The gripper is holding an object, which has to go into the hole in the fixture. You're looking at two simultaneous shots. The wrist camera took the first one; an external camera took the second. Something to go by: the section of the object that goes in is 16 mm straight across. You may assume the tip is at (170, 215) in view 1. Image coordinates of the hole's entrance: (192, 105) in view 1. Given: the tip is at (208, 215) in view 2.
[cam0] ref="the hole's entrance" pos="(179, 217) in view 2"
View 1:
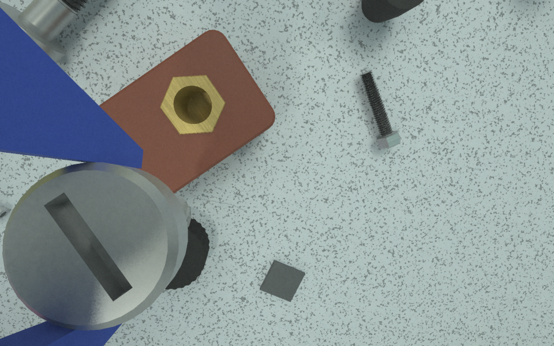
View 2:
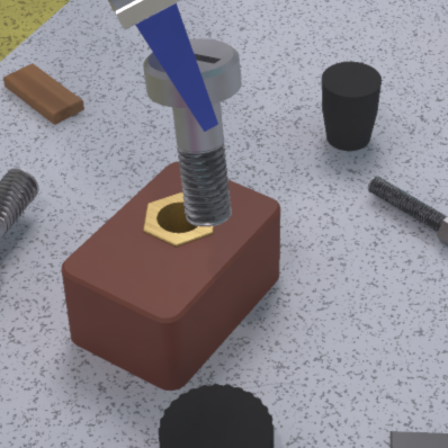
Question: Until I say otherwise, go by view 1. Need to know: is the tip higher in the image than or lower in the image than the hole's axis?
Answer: lower
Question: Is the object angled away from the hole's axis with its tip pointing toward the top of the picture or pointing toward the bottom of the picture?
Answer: down
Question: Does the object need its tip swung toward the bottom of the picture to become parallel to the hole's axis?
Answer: no
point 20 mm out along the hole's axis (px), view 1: (184, 102)
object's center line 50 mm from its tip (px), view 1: (109, 238)
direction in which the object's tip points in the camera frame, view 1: [-0.10, 0.04, 0.99]
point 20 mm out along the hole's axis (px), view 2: (177, 177)
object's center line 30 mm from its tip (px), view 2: (199, 136)
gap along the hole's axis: 37.1 mm
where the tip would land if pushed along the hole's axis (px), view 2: (211, 293)
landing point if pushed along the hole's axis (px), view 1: (188, 192)
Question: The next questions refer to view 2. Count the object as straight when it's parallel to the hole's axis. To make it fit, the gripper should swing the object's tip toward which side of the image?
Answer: Left
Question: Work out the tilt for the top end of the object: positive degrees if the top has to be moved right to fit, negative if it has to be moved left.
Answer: +3.6°
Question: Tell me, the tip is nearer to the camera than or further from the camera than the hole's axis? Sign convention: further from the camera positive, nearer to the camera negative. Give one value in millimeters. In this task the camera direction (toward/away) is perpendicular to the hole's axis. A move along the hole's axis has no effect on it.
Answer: -40.4
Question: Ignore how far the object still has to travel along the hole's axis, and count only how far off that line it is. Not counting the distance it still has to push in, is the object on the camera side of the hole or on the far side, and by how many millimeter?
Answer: On the camera side, 40.4 mm.
